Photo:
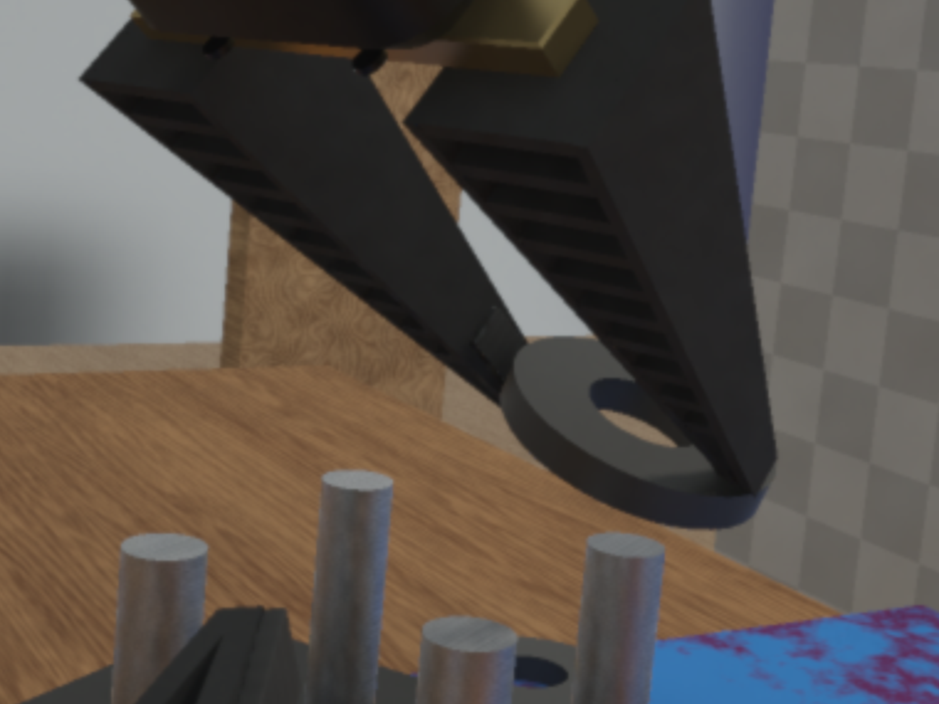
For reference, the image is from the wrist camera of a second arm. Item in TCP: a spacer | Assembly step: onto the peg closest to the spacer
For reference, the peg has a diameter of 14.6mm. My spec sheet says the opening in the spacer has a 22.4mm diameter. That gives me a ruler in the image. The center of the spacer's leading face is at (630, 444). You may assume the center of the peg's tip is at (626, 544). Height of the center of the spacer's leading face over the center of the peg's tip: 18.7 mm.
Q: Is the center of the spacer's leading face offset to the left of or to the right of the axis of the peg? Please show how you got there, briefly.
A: Lower end at (630, 444), peg at (626, 544)
Gap along the axis ≈ 18.7 mm
Pushed straight on, it lands at (620, 542)
Its miss has a component of 5.9 px to the left
Scale that way ≈ 5.41 px/mm
Offset = 5.9 / 5.41 = 1.1 mm
Answer: left
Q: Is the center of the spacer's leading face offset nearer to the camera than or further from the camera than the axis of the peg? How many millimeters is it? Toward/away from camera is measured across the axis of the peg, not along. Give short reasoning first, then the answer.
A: Lower end at (630, 444), peg at (626, 544)
Gap along the axis ≈ 18.7 mm
Pushed straight on, it lands at (620, 542)
Its miss has a component of 1.8 px further from the camera
Scale that way ≈ 1.58 px/mm
Offset = 1.8 / 1.58 = 1.1 mm
Answer: 1.1 mm further
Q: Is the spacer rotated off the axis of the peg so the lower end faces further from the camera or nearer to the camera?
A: further
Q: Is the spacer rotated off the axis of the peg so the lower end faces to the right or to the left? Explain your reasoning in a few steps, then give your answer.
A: Lower end at (630, 444)
10 mm back along its center line: (651, 399)
If it were straight, that would be at (635, 391)
The difference has a component of 15.9 px to the right
At about 5.49 px/mm, that's 15.9 / 5.49 = 2.9 mm
Its top leans asin(2.9 / 10) = 17° that way, so its lower end points to the left
Answer: left
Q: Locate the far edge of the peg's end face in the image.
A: (627, 533)
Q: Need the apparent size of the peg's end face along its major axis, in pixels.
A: 79
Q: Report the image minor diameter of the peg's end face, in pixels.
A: 23
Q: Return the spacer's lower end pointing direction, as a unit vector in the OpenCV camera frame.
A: [-0.34, 0.87, 0.36]
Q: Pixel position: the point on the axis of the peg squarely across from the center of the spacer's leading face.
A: (636, 446)
